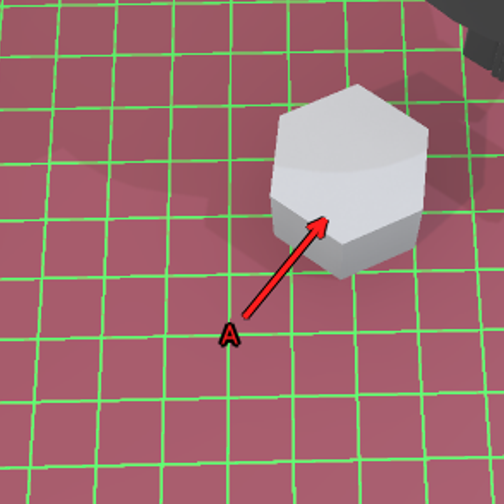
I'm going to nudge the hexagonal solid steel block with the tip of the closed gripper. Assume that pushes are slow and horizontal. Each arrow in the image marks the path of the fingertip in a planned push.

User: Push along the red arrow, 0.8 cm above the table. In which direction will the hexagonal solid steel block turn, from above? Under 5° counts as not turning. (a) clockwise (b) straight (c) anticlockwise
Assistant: b

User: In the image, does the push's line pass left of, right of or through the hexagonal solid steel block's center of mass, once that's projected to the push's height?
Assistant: Through it

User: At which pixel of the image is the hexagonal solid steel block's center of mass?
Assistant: [349, 183]

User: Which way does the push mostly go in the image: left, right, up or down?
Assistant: up

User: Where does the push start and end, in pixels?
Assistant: From [245, 316] to [323, 220]
